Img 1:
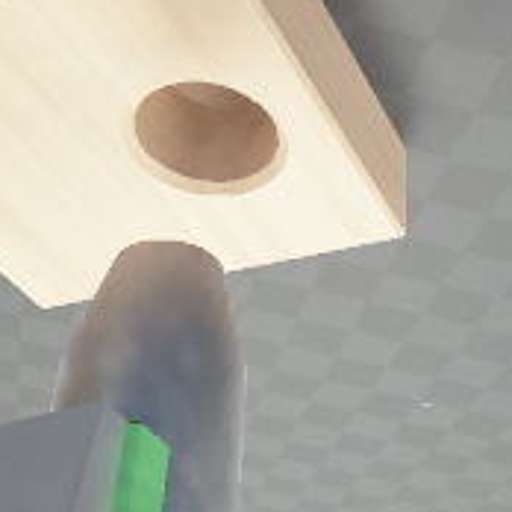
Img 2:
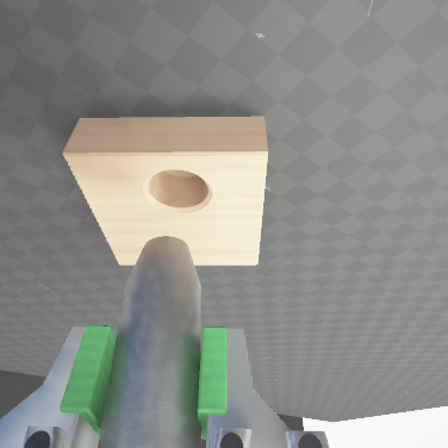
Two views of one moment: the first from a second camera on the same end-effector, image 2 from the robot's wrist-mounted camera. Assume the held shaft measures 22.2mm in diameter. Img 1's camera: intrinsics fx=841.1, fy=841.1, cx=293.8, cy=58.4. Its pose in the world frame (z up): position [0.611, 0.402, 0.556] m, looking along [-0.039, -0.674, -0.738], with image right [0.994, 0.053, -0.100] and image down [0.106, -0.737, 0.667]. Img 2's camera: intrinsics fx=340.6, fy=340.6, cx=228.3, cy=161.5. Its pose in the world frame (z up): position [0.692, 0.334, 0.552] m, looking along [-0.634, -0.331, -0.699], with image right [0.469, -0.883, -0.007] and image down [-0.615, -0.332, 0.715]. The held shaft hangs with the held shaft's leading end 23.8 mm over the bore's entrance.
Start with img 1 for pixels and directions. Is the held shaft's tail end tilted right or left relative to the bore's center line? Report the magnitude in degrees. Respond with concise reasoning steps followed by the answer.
Leading end at x=168, y=270
10 mm back along its center line: x=158, y=341
If it were straight, that would be at x=151, y=339
The difference has a component of 7.4 px right
At about 8.14 px/mm, that's 7.4 / 8.14 = 0.9 mm
Its tail end leans asin(0.9 / 10) = 5° that way, so its leading end points left
Answer: right, 5 degrees

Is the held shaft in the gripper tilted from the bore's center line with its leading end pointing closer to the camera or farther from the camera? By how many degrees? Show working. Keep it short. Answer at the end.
Leading end at x=168, y=270
10 mm back along its center line: x=158, y=341
If it were straight, that would be at x=151, y=339
The difference has a component of 0.8 px farther from the camera
At about 4.02 px/mm, that's 0.8 / 4.02 = 0.2 mm
Its tail end leans asin(0.2 / 10) = 1° that way, so its leading end points closer to the camera
Answer: closer, 1 degree

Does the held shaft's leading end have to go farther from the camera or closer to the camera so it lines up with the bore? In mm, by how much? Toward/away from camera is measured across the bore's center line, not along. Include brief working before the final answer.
Img 1: leading end at x=168, y=270, bore at x=204, y=142
Img 2: leading end at x=166, y=249, bore at x=177, y=193
Let g be the gap along the axis, d the offset away from img 1's camera, and s the offset to the right in img 1
s ≈ -0.5 mm
In img 1 it looks 17.4 mm out along the axis: 0.76 g + 0.65 d = 17.4
In img 2 it looks -1.1 mm across the axis (right is positive): 0.89 d + 0.46 s = -1.1
Solving: g = 23.7 mm, d = -1.0 mm
Answer: farther, 1.0 mm
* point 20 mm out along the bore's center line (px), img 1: x=177, y=251
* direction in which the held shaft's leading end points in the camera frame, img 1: [0.02, -0.70, 0.71]
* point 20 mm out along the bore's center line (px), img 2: x=171, y=239
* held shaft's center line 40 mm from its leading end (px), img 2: x=154, y=392
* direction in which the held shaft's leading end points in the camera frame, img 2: [-0.06, -0.67, 0.74]
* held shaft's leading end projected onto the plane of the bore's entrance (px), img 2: x=175, y=192
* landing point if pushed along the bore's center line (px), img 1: x=201, y=137
